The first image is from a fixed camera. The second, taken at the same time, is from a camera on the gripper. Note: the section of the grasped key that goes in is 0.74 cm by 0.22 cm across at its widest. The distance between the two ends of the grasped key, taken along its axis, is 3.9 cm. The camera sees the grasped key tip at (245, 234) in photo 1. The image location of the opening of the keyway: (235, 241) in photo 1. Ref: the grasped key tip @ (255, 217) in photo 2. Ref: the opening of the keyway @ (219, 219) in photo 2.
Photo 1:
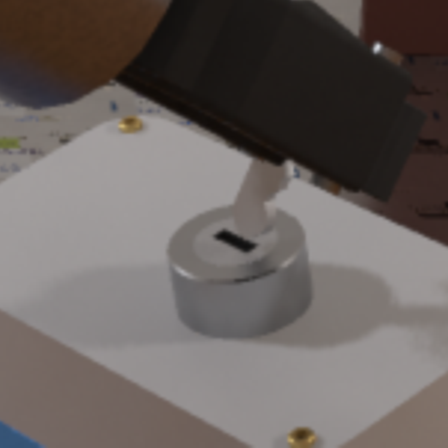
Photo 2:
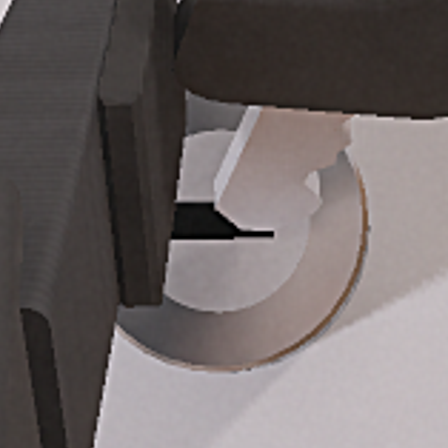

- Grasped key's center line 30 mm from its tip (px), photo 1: (314, 75)
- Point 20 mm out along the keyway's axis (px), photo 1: (218, 132)
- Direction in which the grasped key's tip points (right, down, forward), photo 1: [-0.33, 0.88, 0.33]
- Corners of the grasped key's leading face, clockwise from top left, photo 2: (240, 202), (270, 204), (271, 231), (241, 229)
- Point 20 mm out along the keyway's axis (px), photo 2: (192, 194)
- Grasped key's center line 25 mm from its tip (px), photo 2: (350, 32)
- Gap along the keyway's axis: 2.3 mm
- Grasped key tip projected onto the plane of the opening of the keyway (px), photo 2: (257, 219)
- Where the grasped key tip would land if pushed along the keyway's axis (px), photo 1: (247, 247)
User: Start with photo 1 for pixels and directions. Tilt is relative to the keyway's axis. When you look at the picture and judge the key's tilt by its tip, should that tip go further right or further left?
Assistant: The tip should go further right.
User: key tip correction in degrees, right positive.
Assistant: 28
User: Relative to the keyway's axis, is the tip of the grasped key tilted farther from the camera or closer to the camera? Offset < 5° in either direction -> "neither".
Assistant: neither
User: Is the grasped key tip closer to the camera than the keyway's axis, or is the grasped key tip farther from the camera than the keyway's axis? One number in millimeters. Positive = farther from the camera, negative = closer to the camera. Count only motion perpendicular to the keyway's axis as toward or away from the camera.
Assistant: -2.2
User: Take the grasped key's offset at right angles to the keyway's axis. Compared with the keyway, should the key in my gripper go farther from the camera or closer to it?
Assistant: It should go farther from the camera.
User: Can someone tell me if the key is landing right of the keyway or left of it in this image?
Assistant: It's landing right of it.
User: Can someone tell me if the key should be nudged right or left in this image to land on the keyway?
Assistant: It should be nudged left.
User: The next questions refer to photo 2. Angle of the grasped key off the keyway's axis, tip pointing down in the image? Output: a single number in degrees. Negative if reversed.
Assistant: 22
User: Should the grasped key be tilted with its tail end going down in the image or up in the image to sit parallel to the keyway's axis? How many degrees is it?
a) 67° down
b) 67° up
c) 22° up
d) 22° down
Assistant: d
